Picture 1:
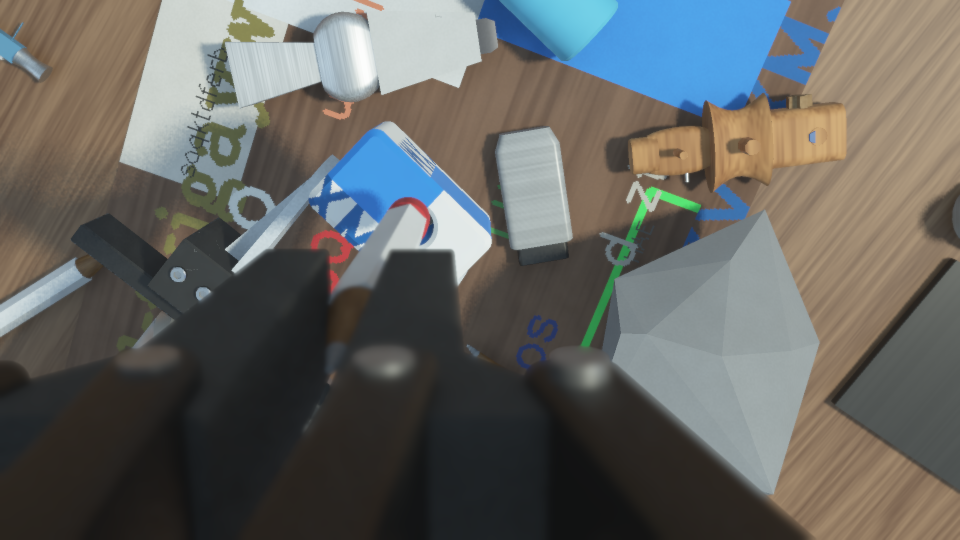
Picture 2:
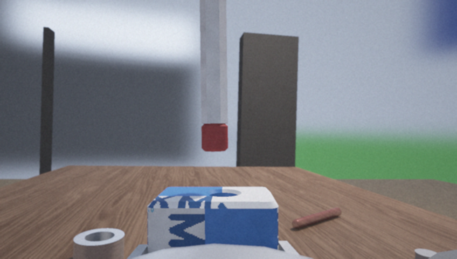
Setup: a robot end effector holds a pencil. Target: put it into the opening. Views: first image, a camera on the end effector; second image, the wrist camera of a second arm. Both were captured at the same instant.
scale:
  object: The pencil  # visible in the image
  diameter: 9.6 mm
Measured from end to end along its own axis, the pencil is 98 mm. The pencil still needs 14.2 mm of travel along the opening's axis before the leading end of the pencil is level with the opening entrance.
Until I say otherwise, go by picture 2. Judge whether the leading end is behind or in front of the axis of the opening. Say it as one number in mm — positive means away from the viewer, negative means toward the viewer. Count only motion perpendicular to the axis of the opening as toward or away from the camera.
4.0
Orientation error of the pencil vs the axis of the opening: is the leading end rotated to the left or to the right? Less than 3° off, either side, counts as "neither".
neither
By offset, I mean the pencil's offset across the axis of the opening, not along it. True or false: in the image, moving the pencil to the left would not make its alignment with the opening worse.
False
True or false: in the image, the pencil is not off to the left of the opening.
False
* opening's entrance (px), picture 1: (412, 226)
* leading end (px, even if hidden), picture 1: (408, 217)
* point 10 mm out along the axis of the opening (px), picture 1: (408, 235)
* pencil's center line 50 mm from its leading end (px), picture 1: (382, 268)
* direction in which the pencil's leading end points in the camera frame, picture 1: [0.01, -0.23, 0.97]
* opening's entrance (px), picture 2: (223, 192)
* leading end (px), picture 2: (214, 150)
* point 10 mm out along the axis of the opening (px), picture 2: (223, 163)
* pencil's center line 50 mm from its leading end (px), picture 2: (213, 11)
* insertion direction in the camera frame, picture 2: [0.00, 1.00, 0.01]
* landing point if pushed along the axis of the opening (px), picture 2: (215, 190)
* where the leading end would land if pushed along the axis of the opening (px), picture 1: (413, 206)
